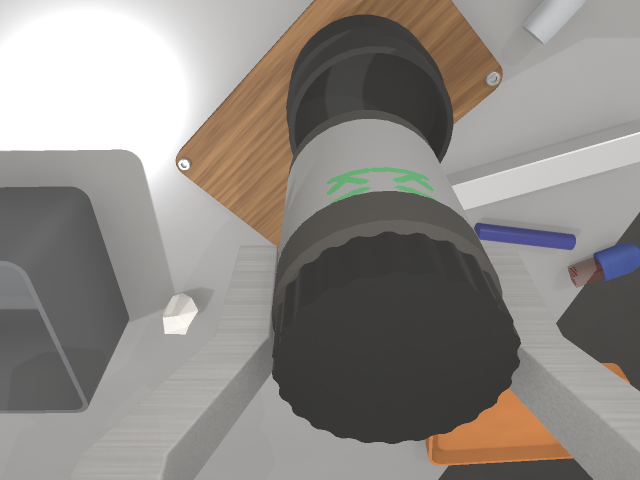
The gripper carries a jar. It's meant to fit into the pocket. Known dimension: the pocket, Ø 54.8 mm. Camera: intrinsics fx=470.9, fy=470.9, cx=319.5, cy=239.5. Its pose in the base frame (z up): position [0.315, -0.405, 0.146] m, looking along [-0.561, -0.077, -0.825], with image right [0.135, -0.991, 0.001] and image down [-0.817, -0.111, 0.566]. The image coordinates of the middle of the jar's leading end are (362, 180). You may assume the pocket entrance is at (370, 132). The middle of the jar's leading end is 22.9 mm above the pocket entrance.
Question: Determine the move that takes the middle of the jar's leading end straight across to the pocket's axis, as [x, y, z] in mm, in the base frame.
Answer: [7.8, -3.3, 0.0]
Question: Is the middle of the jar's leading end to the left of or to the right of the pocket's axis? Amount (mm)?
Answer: left, 5.9 mm
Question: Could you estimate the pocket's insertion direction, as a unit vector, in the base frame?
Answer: [0.00, 0.00, -1.00]
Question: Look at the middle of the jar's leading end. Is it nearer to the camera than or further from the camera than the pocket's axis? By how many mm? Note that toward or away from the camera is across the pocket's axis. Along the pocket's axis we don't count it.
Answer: further, 6.1 mm
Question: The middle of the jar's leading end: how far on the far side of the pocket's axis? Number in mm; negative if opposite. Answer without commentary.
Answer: 6.1
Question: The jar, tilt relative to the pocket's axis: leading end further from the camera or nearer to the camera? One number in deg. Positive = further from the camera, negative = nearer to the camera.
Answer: 1
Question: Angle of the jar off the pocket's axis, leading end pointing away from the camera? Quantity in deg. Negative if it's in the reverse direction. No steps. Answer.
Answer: 1
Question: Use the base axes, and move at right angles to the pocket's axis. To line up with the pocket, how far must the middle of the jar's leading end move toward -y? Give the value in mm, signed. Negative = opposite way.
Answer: 3.3
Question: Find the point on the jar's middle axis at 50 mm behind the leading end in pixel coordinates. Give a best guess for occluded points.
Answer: (378, 272)
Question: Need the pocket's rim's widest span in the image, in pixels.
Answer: 155 px
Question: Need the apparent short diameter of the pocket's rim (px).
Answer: 143 px
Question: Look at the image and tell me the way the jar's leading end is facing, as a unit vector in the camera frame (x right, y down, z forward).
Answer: [0.00, -0.55, 0.84]
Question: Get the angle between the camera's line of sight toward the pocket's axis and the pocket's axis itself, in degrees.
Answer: 22 deg
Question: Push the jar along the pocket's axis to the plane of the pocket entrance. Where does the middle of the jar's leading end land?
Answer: (357, 151)
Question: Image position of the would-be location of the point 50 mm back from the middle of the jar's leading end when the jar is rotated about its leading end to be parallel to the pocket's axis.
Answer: (377, 276)
